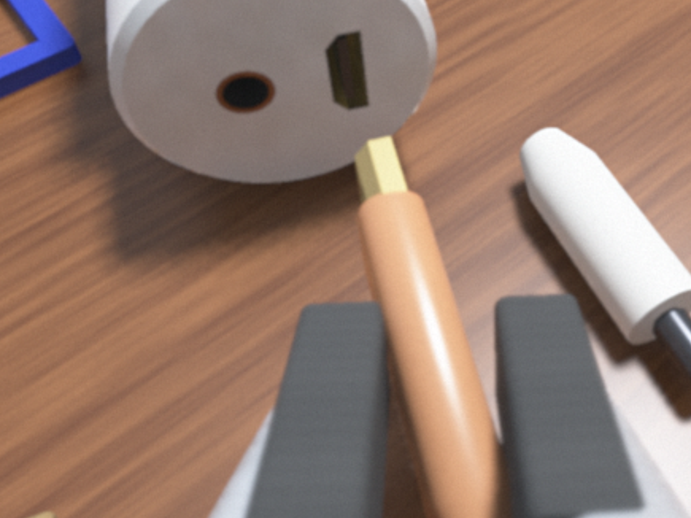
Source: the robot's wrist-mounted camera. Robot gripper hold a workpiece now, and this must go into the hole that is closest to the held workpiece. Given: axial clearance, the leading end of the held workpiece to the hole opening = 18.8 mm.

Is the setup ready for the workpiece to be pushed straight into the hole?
Yes. It's lined up and straight, so guide it straight in.
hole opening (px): (347, 73)
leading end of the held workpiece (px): (375, 176)
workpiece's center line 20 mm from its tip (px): (414, 312)
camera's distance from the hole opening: 11.6 cm
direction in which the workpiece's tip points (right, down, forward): [-0.29, -0.75, 0.60]
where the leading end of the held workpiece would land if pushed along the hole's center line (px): (346, 73)
